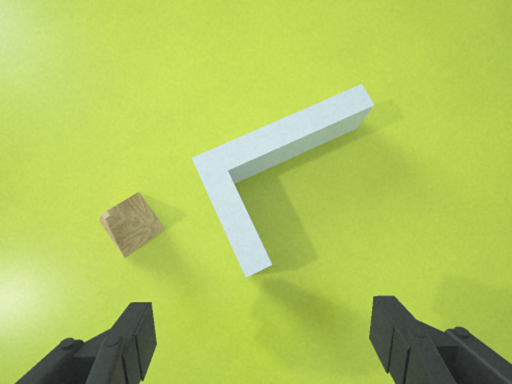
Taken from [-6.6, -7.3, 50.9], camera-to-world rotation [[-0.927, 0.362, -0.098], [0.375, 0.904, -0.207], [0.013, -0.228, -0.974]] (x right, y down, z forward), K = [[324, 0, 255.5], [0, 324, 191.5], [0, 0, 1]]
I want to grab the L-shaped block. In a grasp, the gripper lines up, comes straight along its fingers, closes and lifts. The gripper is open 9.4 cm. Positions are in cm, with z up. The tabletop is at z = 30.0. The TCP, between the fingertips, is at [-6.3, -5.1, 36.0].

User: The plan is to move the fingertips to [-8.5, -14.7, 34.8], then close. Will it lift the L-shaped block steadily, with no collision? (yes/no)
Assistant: no
